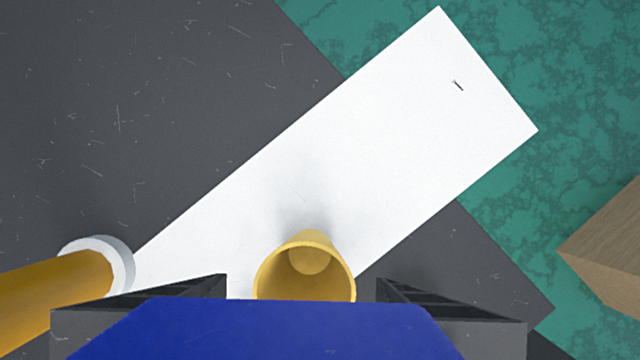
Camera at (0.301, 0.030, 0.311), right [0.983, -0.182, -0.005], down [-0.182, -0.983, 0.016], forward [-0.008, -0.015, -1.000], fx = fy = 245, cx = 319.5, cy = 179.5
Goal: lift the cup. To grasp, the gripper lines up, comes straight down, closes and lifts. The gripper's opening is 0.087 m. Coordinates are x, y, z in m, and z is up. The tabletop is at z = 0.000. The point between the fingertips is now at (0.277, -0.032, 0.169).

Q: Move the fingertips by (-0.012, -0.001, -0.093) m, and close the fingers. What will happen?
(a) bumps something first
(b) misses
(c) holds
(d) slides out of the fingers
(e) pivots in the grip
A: a
